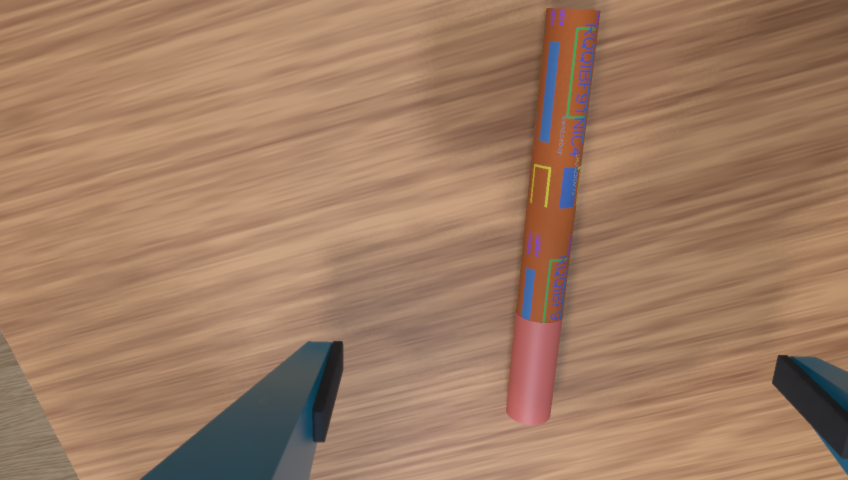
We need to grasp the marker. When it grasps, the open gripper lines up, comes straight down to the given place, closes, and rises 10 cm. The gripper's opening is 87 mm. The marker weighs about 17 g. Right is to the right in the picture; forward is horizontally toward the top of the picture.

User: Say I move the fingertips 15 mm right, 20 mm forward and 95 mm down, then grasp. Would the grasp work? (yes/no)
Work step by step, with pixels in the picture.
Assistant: Open fingertips: (422, 161) and (687, 169)
Their height above the table: 5 mm
Way in: clear.
The fingers overlap it by 11 mm from their tips.
Width at the pads: 15 mm
Once gripped, the pads press on it head-on.
Weight: about 17 g
Center of mass: (548, 231), 22 mm horizontally from the middle of where it's gripped
The pads can hold that.
Answer: yes
